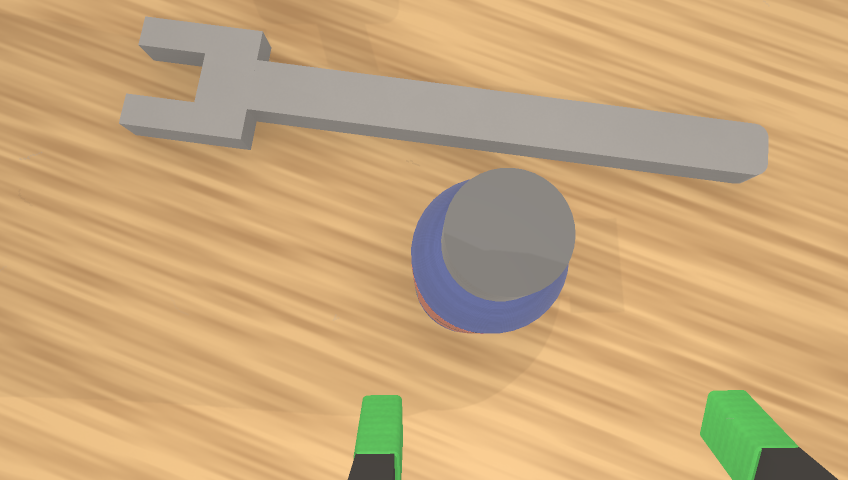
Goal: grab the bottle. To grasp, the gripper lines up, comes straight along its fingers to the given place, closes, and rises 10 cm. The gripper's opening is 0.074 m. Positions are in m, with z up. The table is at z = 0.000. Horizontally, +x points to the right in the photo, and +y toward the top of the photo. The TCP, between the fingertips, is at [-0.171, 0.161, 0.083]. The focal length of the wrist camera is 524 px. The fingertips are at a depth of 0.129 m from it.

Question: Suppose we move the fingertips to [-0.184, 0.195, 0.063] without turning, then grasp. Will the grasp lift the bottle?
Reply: Yes.
